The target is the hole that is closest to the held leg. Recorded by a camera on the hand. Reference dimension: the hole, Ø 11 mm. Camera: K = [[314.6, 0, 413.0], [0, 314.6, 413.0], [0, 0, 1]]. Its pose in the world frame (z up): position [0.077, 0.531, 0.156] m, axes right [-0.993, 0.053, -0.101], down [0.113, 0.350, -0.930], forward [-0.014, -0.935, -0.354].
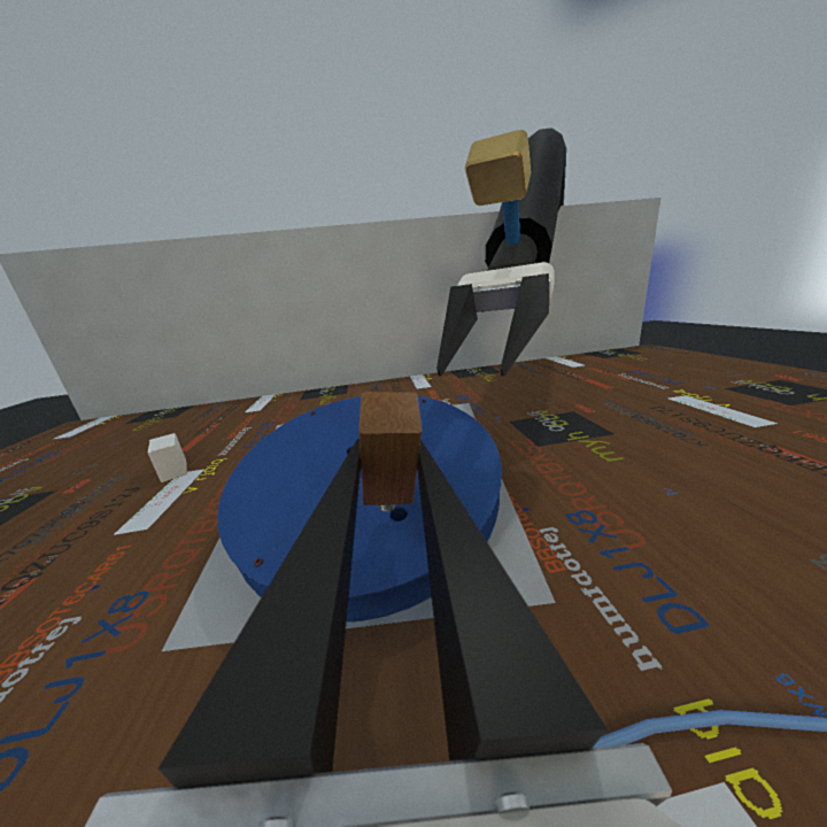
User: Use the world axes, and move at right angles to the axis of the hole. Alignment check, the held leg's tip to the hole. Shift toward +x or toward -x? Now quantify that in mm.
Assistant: 5.5 mm -x
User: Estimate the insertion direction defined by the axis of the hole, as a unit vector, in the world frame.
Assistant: [0.00, -0.21, -0.98]
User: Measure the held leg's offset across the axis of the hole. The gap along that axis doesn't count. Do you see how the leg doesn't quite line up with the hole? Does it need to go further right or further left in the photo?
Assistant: It needs to go further right.
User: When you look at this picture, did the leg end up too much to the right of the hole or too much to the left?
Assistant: left
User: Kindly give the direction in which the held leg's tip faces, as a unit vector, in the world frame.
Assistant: [0.14, -0.40, -0.90]
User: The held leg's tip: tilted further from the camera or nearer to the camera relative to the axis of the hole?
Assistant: Further
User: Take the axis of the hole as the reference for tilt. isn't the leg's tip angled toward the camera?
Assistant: no
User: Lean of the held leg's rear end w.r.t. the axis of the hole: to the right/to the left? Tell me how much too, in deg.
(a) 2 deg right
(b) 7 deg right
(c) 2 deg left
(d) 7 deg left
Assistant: b
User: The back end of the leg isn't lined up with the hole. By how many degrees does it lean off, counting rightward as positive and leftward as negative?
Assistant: +7°
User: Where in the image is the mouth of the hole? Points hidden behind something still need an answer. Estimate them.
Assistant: (398, 514)
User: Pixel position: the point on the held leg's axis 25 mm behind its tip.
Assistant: (388, 480)
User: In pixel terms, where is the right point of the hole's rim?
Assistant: (407, 512)
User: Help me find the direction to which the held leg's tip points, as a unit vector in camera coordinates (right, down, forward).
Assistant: [-0.07, 0.72, 0.69]
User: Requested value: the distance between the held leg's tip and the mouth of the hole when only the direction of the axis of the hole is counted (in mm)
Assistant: 9.2
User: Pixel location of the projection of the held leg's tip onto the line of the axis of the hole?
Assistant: (396, 503)
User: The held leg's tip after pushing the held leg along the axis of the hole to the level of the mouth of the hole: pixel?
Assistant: (389, 515)
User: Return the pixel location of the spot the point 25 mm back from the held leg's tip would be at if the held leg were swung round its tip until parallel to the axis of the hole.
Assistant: (381, 473)
